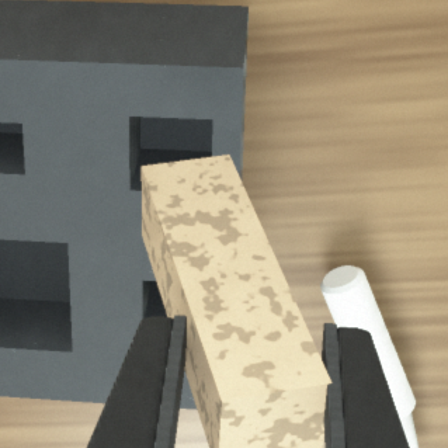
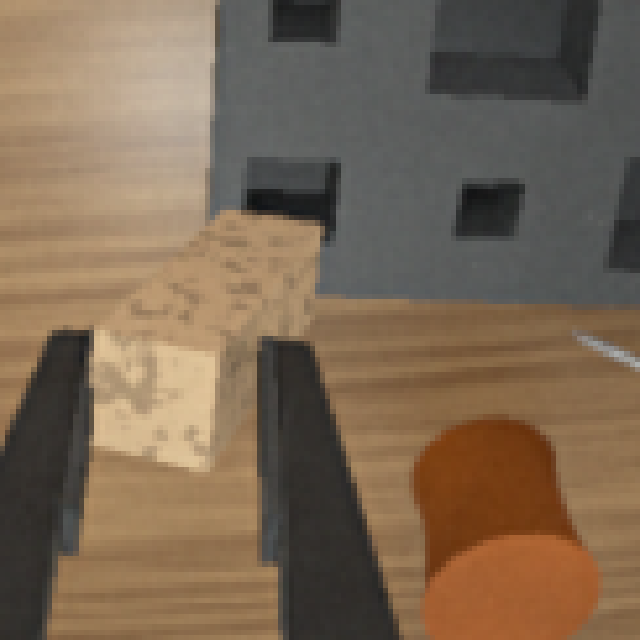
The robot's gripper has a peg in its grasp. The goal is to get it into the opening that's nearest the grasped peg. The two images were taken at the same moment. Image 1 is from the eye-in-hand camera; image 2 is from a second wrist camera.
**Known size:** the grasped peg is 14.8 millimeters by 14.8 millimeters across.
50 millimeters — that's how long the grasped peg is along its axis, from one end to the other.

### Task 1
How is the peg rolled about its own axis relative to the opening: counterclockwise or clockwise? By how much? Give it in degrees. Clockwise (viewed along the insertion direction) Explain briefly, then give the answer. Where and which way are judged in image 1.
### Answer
Across its tip, its midline runs from [141, 201] to [227, 189]
Matched to the opening, that would run from [141, 201] to [227, 189]
So it's rolled about 0°
Answer: 0°
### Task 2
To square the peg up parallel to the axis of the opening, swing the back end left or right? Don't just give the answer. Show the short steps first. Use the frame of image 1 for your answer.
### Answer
Tip at [184, 195]
50 mm back along its center line: [273, 428]
If it were straight, that would be at [154, 380]
The difference has a component of 128.9 px right
At about 7.7 px/mm, that's 128.9 / 7.7 = 16.7 mm
Its back end leans asin(16.7 / 50) = 20° that way, so its tip points left
Answer: left
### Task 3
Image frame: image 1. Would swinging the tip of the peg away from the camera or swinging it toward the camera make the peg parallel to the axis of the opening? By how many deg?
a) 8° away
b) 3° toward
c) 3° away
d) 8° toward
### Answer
a
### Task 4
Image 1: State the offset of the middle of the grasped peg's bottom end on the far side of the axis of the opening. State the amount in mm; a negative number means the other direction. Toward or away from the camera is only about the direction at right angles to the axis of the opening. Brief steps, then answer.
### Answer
Image 1: tip at [184, 195], opening at [170, 155]
Image 2: tip at [268, 264], opening at [290, 201]
Let g be the gap along the axis, d the offset away from image 1's camera, and s the offset to the right in image 1
s ≈ 3.7 mm
In image 1 it looks 6.0 mm out along the axis: 0.45 g + 0.89 d - 0.02 s = 6.0
In image 2 it looks 8.9 mm out along the axis: 0.48 g - 0.83 d - 0.28 s = 8.9
Solving: g = 17.3 mm, d = -1.9 mm
Answer: -1.9
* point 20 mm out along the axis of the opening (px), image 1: [159, 208]
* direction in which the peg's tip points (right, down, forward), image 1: [-0.20, -0.60, 0.77]
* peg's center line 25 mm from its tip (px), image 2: [217, 324]
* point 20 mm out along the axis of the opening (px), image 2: [296, 268]
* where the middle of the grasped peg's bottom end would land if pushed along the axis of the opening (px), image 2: [265, 207]
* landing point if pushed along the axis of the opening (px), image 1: [192, 150]
